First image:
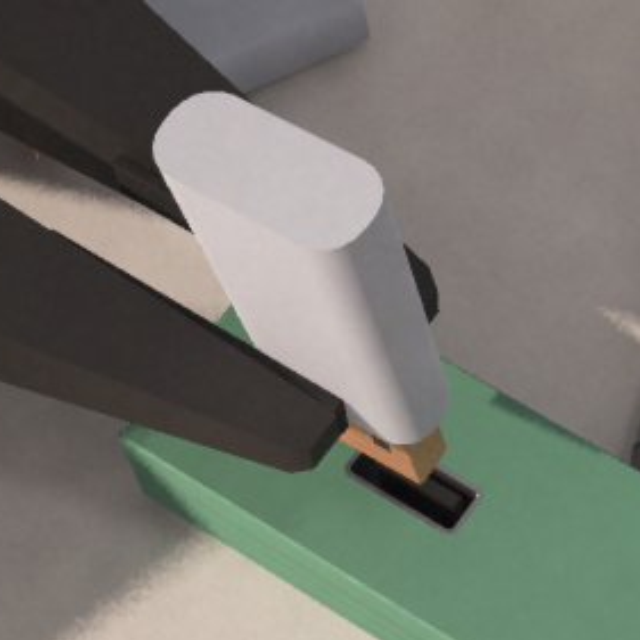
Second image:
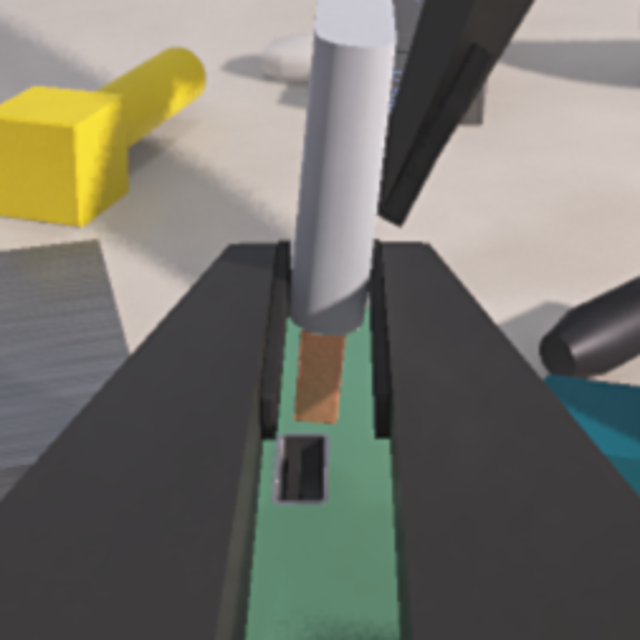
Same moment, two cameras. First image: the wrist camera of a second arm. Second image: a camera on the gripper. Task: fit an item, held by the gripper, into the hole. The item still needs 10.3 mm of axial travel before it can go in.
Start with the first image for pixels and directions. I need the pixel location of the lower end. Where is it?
(383, 438)
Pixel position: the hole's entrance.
(413, 481)
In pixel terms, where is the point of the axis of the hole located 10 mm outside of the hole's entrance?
(407, 433)
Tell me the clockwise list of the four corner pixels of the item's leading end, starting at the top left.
(346, 392), (448, 448), (422, 486), (319, 428)
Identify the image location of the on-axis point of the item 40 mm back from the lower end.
(277, 193)
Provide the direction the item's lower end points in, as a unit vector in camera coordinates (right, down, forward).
[0.11, 0.34, 0.93]
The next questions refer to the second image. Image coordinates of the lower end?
(316, 390)
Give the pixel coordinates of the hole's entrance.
(301, 467)
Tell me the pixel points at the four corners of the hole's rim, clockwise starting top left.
(281, 436), (325, 436), (323, 501), (275, 502)
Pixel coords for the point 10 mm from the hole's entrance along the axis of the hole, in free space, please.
(300, 385)
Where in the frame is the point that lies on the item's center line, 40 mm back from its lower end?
(352, 43)
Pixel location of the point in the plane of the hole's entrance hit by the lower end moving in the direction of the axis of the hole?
(317, 475)
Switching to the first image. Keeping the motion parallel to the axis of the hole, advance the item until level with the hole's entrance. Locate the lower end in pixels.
(390, 488)
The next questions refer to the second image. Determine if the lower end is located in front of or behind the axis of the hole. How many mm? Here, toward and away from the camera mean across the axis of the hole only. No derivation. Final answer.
in front, 2 mm
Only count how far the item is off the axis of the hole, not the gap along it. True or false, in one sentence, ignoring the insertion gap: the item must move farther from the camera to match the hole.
True, it must move farther from the camera.
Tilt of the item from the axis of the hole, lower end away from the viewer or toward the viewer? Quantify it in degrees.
away, 4°
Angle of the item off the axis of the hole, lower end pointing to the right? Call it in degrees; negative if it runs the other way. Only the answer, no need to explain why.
-6
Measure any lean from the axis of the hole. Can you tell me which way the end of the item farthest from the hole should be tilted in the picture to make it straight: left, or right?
Left
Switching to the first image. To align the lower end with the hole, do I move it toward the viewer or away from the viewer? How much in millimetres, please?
0 mm
